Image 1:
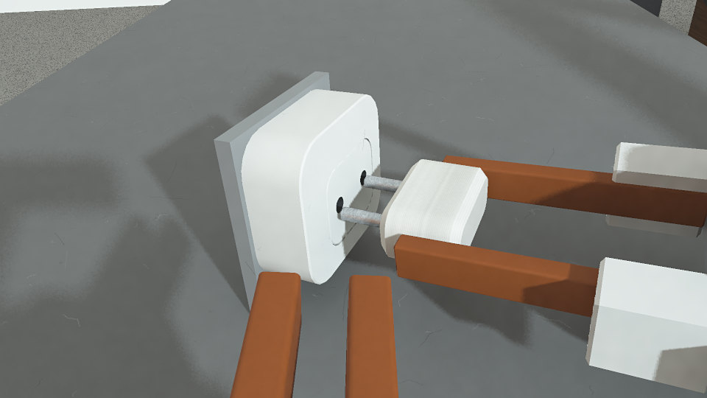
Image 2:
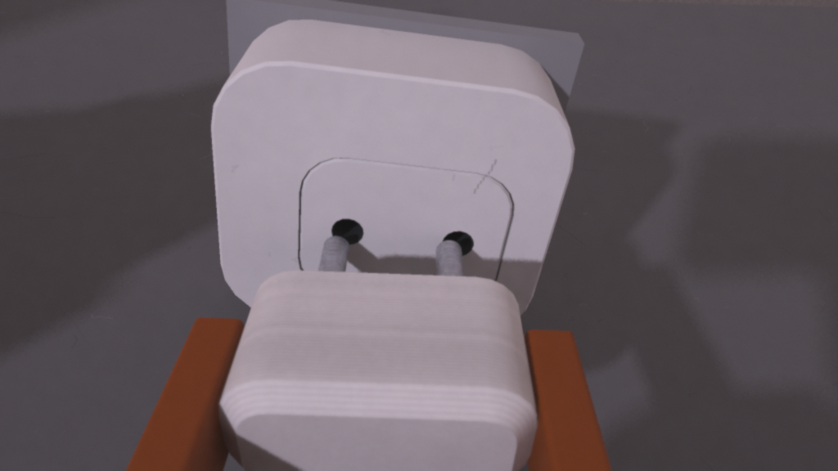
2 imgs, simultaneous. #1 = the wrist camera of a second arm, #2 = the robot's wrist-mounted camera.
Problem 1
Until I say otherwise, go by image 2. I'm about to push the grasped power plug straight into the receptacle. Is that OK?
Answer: No. Turn the grasped power plug 5 degrees clockwise, as seen from its rear end. Shift the grasped power plug 2 mm to the right and 1 mm toward the viewer. Then slide it straight in.
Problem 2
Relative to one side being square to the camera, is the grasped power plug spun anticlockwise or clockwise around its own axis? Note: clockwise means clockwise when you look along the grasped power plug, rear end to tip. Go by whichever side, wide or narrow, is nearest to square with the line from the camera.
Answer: Anticlockwise
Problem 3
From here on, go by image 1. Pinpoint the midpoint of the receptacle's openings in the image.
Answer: (352, 190)
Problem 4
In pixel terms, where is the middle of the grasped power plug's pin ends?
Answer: (354, 196)
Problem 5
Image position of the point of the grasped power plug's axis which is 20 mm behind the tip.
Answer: (410, 207)
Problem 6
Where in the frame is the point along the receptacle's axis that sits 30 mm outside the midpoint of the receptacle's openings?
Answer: (437, 206)
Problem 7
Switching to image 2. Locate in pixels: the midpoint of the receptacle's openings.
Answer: (402, 238)
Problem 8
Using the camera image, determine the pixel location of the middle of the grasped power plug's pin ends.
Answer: (392, 246)
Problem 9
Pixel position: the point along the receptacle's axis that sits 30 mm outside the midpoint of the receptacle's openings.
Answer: (395, 370)
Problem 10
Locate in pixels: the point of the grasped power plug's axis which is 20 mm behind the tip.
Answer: (386, 329)
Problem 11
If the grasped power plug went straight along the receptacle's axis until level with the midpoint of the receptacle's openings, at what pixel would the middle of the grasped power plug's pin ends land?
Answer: (393, 241)
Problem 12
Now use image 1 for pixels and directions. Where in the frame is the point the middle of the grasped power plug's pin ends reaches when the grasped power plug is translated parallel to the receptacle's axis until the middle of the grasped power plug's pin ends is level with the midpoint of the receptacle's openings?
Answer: (350, 195)
